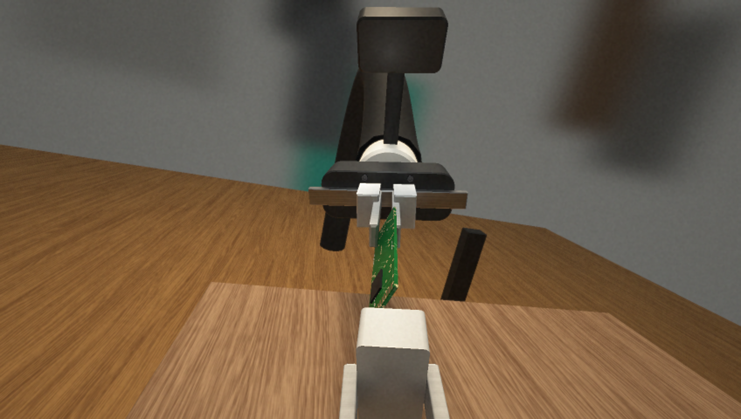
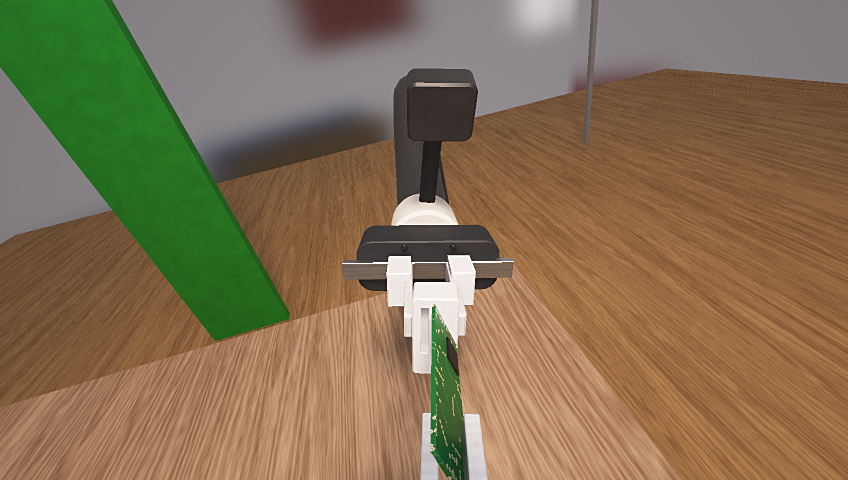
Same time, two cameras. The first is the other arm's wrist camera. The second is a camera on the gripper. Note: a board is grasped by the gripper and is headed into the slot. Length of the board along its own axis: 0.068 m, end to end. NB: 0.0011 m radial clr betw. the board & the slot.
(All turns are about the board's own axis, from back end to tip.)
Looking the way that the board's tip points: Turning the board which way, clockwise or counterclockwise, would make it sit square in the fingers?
Clockwise
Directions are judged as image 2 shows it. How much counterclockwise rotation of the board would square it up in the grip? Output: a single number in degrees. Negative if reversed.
-25
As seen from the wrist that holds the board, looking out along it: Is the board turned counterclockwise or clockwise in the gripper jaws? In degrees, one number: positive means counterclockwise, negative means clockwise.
25
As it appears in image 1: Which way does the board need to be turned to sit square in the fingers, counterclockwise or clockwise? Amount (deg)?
Counterclockwise, 25°
